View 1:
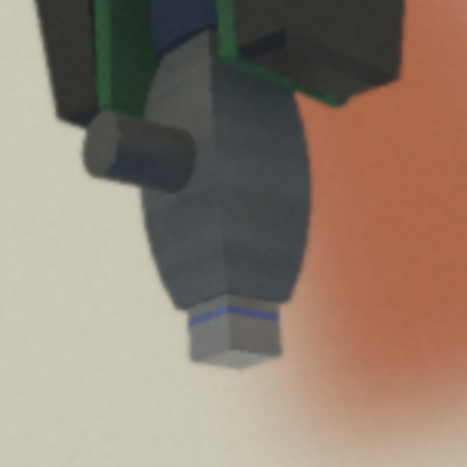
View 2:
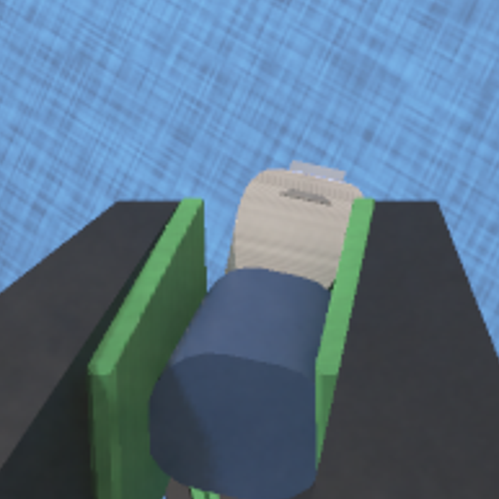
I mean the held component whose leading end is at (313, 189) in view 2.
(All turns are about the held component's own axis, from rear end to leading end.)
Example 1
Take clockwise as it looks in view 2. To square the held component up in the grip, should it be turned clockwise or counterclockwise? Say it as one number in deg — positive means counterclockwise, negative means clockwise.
13
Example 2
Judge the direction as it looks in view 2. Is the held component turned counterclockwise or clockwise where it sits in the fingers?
clockwise
